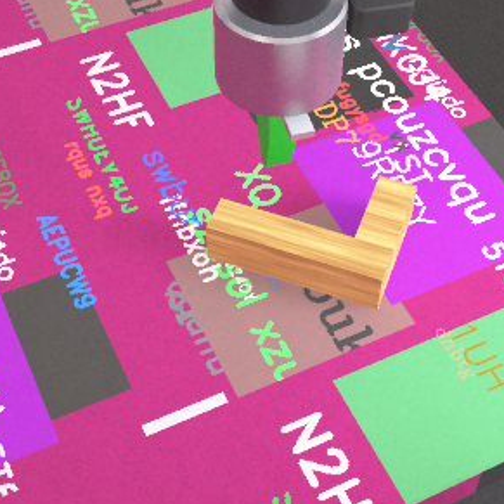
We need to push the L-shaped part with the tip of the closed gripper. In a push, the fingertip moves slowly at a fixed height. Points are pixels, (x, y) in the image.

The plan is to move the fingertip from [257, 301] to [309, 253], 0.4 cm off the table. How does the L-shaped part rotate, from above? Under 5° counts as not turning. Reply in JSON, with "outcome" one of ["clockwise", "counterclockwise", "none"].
{"outcome": "clockwise"}
